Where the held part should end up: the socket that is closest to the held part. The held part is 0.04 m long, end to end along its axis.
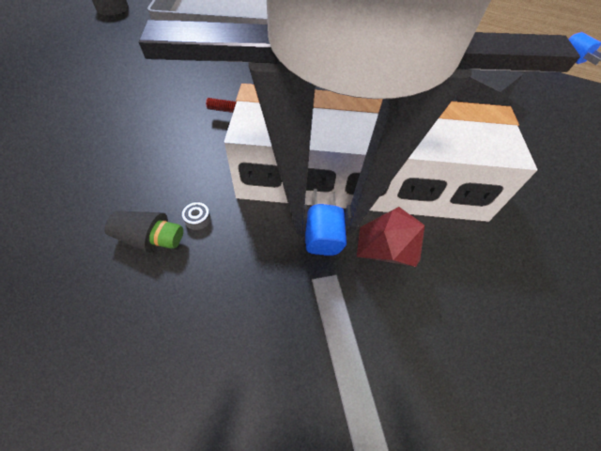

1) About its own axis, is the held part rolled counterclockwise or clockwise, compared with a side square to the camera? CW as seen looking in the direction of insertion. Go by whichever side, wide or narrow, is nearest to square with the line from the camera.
clockwise
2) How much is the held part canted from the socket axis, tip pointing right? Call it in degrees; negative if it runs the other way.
-5.1
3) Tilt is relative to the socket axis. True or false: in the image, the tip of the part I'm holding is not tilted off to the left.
False
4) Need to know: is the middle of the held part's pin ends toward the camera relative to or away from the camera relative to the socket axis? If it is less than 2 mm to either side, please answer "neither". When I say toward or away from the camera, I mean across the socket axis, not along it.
away
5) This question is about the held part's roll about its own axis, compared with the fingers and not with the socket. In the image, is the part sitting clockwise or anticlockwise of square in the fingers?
clockwise
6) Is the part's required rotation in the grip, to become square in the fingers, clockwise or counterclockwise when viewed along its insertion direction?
Counterclockwise
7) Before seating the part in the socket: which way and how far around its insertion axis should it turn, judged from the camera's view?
counterclockwise 12.6°
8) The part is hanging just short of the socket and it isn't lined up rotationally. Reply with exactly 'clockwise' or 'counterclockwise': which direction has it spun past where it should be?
clockwise
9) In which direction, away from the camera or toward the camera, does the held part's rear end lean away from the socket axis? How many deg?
4.7° away
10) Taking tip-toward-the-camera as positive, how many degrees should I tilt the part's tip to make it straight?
-4.7 degrees
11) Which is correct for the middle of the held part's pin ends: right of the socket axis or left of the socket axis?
right
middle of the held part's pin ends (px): (323, 192)
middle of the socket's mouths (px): (313, 180)
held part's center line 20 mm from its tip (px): (324, 218)
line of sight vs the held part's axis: 54.7°
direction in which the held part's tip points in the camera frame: [-0.01, -0.88, 0.48]
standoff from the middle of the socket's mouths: 3 mm
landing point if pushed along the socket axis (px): (323, 188)
